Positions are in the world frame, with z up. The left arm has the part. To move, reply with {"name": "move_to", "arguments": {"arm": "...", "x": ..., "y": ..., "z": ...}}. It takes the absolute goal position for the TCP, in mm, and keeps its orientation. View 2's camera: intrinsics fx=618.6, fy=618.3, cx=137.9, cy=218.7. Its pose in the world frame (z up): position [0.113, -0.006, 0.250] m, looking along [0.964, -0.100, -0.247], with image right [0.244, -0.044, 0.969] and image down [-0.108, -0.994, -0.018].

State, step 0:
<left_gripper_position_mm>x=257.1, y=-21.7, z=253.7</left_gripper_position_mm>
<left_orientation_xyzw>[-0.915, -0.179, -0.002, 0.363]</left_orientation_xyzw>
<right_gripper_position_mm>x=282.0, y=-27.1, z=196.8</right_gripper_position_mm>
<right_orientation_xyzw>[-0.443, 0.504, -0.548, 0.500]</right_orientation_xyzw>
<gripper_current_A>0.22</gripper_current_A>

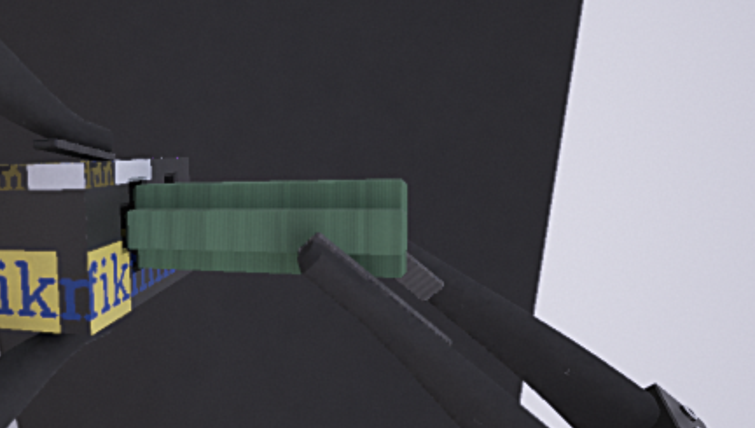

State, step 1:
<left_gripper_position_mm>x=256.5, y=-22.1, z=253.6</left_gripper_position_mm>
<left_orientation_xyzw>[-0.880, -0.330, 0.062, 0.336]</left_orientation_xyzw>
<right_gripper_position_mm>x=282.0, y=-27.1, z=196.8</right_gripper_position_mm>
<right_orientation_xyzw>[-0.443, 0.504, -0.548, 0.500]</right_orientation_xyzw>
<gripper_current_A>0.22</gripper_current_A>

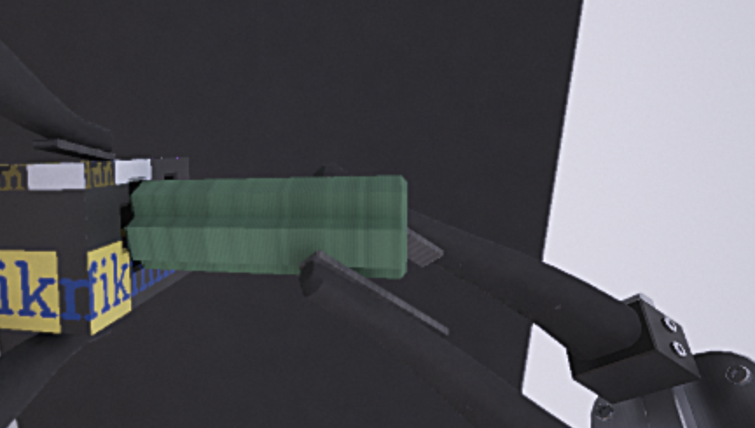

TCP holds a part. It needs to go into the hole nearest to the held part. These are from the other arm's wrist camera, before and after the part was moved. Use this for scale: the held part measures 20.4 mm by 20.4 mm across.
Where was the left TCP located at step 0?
x=257.1, y=-21.7, z=253.7
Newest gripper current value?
0.22 A
